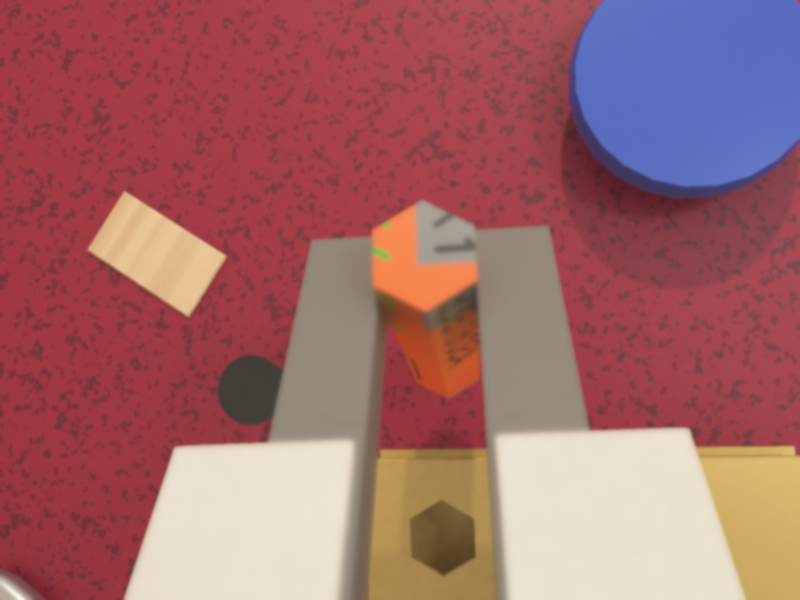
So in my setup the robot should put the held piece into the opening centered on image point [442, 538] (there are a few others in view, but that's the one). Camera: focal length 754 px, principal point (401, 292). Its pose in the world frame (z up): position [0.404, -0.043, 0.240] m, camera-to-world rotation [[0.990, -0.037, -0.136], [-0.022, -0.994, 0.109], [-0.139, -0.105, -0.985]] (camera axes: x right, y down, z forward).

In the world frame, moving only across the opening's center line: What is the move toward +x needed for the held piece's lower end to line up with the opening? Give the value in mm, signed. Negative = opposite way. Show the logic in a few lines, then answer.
Move to the right ≈ -1.6 mm, along [1.00, -0.02, 0.00]
Move toward the bottom of the picture ≈ 42.1 mm, along [-0.02, -1.00, 0.00]
x: -1.6 × 1.0 + 42.1 × -0.02 = -2.4 mm
Answer: -2.4
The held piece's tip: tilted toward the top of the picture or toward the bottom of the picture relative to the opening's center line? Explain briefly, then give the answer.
Tip at (447, 363)
50 mm back along its center line: (434, 305)
If it were straight, that would be at (425, 360)
The difference has a component of 54.8 px toward the top of the picture
At about 5.5 px/mm, that's 54.8 / 5.5 = 10.0 mm
Its tail end leans asin(10.0 / 50) = 12° that way, so its tip points toward the bottom of the picture
Answer: Down
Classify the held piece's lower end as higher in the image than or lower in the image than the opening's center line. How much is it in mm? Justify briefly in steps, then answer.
Tip at (447, 363), opening at (442, 538)
Gap along the axis ≈ 1.9 mm
Pushed straight in, it lands at (447, 363)
Its miss has a component of 174.4 px toward the top of the picture
Scale that way ≈ 4.14 px/mm
Offset = 174.4 / 4.14 = 42.1 mm
Answer: 42.1 mm higher
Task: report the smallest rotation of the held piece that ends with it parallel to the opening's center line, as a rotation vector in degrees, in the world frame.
[11, -2, 0]
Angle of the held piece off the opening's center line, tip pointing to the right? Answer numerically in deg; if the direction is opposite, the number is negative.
-2
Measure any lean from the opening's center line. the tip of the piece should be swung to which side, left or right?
right
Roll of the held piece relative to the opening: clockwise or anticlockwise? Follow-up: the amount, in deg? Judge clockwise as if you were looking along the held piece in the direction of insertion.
2° anticlockwise
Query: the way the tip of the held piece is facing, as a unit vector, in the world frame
[-0.04, -0.20, -0.98]
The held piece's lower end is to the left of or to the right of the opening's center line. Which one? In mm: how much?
1.6 mm right
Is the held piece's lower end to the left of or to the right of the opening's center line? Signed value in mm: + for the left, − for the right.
-1.6
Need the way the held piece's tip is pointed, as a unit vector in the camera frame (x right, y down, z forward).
[0.10, 0.30, 0.95]
